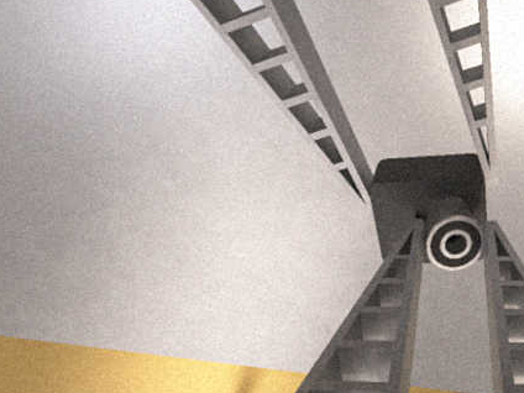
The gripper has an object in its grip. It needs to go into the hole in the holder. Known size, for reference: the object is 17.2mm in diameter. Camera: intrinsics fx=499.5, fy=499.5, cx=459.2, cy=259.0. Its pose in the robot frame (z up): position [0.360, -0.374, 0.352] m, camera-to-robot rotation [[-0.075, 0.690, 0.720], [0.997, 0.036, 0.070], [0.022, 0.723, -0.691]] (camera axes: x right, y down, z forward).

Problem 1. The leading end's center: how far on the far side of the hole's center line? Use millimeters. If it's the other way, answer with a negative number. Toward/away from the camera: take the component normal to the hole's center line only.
0.0
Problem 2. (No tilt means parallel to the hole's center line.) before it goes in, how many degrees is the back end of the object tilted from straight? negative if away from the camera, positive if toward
+8°
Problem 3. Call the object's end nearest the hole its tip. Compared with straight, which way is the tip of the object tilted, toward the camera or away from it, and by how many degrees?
Away from the camera, 8°
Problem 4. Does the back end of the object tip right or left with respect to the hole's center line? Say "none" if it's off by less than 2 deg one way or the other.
right
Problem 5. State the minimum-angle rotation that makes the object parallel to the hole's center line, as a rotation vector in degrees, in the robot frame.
[12, 8, 3]
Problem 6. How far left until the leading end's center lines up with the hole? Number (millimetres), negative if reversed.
1.7
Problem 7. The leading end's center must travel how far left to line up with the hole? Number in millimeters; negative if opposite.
1.7
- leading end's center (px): [450, 233]
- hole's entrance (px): [444, 220]
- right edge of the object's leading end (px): [478, 231]
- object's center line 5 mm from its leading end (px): [454, 240]
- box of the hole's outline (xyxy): [415, 194, 474, 245]
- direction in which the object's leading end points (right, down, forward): [-0.23, -0.47, 0.85]
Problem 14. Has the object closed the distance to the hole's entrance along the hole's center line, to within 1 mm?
no
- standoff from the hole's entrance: 6.7 mm
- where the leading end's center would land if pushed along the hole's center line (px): [450, 221]
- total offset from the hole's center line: 1.7 mm
